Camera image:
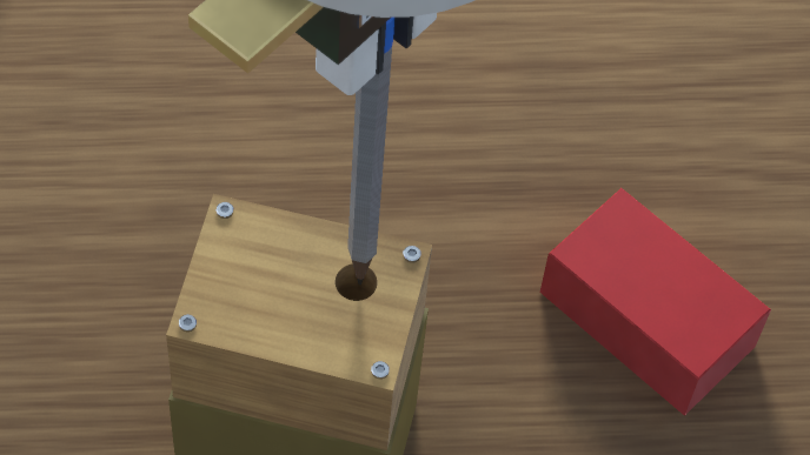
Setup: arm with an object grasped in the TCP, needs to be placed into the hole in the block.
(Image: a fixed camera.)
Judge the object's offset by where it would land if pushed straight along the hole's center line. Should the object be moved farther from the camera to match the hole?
Yes
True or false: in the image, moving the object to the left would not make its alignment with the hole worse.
True
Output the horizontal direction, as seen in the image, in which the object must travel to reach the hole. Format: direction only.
left
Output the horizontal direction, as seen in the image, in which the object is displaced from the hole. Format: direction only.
right
